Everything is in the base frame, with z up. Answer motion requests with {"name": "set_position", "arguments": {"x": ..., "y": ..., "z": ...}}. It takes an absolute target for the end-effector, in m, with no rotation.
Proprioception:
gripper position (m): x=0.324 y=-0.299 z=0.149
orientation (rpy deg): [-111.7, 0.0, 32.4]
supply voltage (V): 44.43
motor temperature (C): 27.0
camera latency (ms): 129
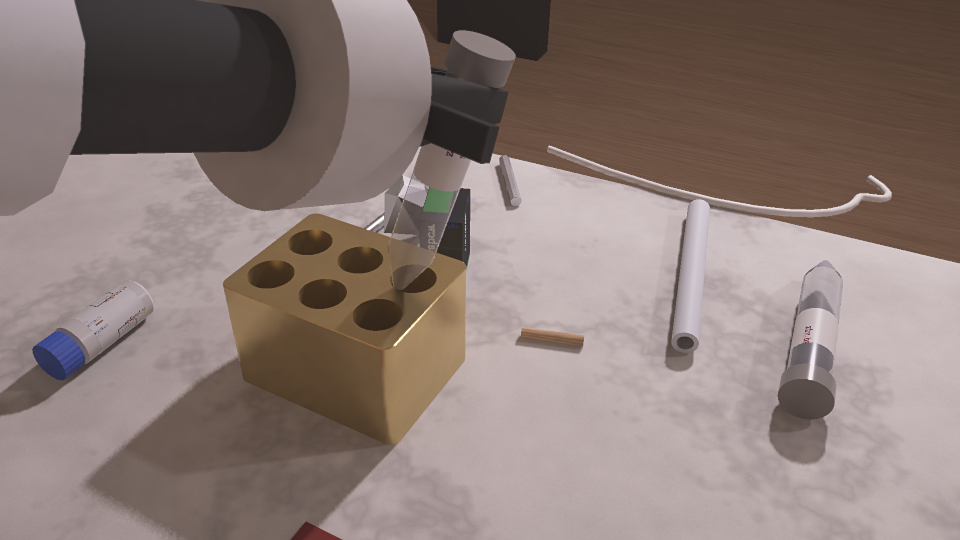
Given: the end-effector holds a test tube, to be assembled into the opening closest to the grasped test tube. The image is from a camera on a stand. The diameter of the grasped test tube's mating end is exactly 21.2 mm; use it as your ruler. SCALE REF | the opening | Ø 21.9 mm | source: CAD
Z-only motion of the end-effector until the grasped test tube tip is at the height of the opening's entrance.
{"name": "set_position", "arguments": {"x": 0.324, "y": -0.299, "z": 0.148}}

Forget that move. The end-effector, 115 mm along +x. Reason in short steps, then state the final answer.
Now at x=0.324 y=-0.299 z=0.149
Move by x=0.115 y=0.000 z=0.000
x: 0.324 + 0.115 = 0.439
y: -0.299 + 0.000 = -0.299
z: 0.149 + 0.000 = 0.149
So: {"name": "set_position", "arguments": {"x": 0.439, "y": -0.299, "z": 0.149}}
